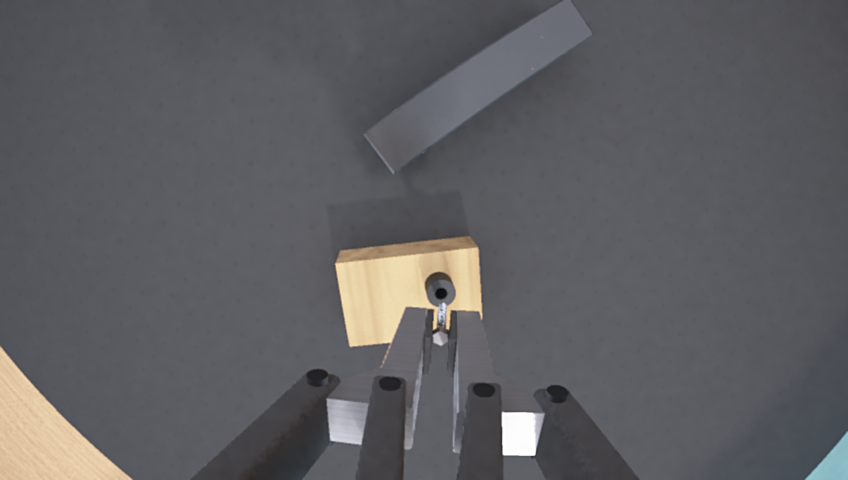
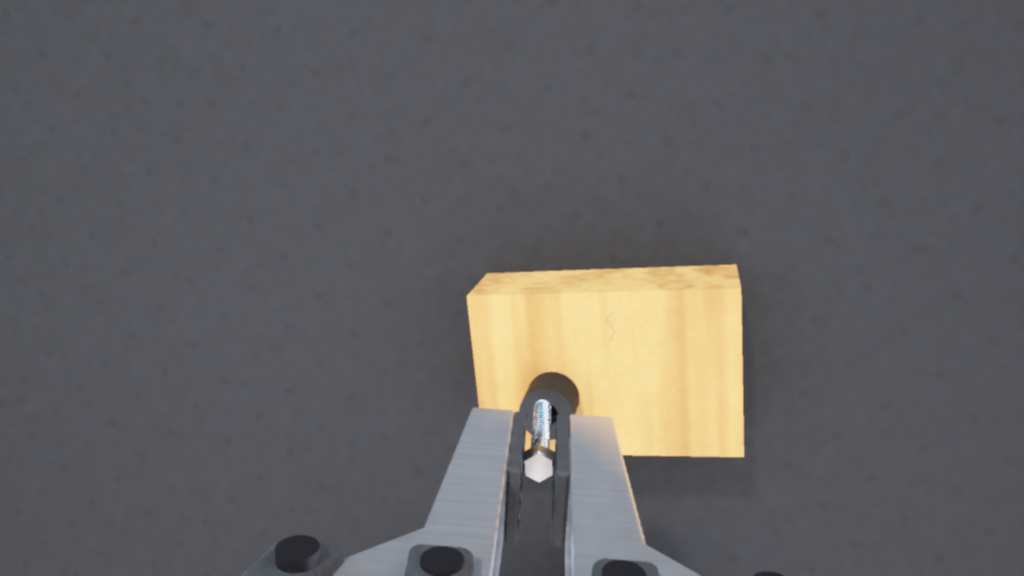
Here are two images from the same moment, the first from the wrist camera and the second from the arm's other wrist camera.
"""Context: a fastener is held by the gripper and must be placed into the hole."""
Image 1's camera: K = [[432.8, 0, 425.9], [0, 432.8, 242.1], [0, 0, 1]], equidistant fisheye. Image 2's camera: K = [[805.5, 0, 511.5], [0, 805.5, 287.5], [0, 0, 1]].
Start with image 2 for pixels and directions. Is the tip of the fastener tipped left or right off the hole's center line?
left
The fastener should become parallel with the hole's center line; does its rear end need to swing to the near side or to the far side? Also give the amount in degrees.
far side, 4°
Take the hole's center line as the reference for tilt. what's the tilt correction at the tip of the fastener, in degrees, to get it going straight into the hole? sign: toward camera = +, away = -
+4°
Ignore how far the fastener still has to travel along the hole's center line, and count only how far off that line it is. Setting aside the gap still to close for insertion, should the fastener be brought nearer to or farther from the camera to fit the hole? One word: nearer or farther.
farther
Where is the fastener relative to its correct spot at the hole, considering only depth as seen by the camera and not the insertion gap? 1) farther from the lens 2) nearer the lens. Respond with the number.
2
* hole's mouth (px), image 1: (441, 293)
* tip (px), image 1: (442, 306)
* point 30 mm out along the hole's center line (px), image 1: (454, 334)
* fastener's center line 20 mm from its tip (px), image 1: (440, 335)
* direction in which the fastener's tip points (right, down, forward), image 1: [0.06, -0.27, 0.96]
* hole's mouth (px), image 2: (545, 415)
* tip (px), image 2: (542, 407)
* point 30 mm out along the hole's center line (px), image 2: (510, 503)
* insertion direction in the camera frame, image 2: [0.21, -0.28, 0.94]
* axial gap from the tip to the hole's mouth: 3.6 mm
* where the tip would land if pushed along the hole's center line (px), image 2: (545, 398)
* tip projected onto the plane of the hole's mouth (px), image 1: (441, 302)
